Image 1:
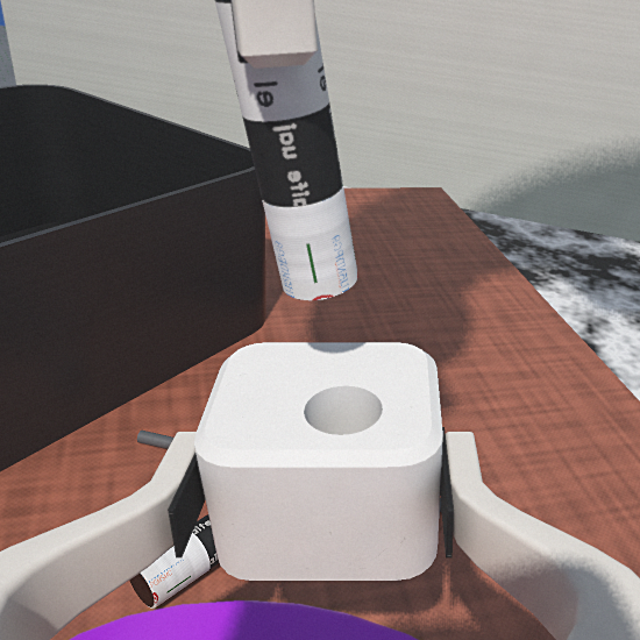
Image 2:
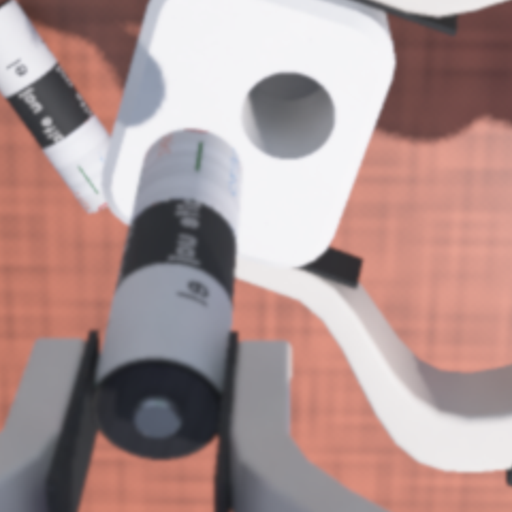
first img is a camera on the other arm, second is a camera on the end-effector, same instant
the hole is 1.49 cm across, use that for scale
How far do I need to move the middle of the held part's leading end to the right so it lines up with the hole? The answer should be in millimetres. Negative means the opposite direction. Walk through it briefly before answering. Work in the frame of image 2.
Tip at (192,171), hole at (288,116)
Gap along the axis ≈ 20.6 mm
Pushed straight in, it lands at (203,117)
Its miss has a component of 84.6 px to the left
Scale that way ≈ 6.46 px/mm
Offset = 84.6 / 6.46 = 13.1 mm
=> 13.1
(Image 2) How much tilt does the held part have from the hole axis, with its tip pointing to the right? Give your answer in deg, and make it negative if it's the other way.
-1
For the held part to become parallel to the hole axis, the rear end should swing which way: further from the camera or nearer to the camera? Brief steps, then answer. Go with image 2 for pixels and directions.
If it were straight, the held part would be seen about 24° from end-on
It's seen about 31° from end-on
Its rear end leans 31 - 24 = 7° further from the camera, so its tip points nearer to the camera
=> Nearer
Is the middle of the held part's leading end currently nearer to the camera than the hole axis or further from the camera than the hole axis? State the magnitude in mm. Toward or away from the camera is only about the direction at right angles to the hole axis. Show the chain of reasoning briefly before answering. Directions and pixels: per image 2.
Image 2: tip at (192,171), hole at (288,116)
Image 1: tip at (320,281), hole at (343,409)
Let g be the gap along the axis, d the offset away from image 2's camera, and s the offset to the right in image 2
s ≈ -13.1 mm
In image 2 it looks 8.1 mm out along the axis: 0.37 g + 0.93 d + 0.09 s = 8.1
In image 1 it looks 24.1 mm out along the axis: 0.79 g - 0.06 d - 0.62 s = 24.1
Solving: g = 20.4 mm, d = 1.9 mm
=> 1.9 mm further
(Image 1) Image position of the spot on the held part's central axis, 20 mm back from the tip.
(300,181)
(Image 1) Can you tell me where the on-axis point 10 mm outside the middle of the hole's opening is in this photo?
(341,365)
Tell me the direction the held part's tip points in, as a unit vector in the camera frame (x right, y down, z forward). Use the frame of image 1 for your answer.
[0.11, 0.82, 0.56]
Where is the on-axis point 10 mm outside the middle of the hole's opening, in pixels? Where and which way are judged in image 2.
(287,141)
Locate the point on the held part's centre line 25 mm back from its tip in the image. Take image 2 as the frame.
(177,275)
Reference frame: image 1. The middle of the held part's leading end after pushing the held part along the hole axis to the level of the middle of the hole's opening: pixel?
(326,371)
